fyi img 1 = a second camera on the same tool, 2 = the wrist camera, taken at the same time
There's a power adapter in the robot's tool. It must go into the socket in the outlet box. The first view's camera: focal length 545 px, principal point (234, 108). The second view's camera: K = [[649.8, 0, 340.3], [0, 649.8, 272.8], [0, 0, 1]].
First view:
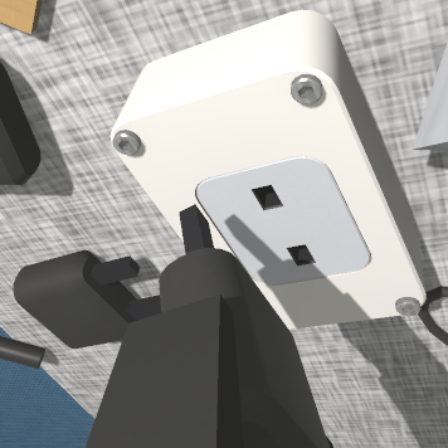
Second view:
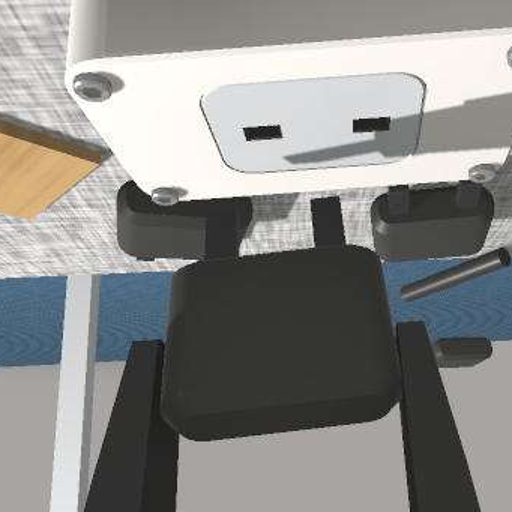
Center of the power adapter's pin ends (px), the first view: (215, 245)
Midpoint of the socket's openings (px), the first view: (285, 227)
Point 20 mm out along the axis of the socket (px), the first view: (278, 298)
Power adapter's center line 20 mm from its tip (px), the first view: (232, 317)
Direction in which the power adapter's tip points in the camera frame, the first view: [-0.19, -0.51, 0.84]
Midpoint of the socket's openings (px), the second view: (317, 129)
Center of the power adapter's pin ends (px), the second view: (274, 208)
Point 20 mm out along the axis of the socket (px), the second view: (322, 219)
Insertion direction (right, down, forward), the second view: [-0.06, -0.94, 0.32]
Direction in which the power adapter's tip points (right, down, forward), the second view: [-0.10, -0.78, 0.62]
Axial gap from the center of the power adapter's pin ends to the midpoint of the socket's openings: 0.011 m
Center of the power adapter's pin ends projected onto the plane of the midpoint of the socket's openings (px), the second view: (272, 161)
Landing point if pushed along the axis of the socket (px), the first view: (223, 209)

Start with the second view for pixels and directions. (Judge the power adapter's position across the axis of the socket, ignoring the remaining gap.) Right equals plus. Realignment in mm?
10 mm

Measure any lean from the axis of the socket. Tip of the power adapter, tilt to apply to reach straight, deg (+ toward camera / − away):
20°

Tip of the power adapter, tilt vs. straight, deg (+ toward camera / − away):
-20°

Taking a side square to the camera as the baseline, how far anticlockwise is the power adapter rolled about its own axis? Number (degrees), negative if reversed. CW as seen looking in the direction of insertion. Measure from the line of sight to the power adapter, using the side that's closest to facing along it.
6

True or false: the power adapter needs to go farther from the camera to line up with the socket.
False

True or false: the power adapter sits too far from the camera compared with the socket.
True

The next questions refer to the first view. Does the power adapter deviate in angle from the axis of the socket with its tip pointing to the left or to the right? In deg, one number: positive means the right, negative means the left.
-19

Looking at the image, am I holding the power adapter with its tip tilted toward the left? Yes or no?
Yes
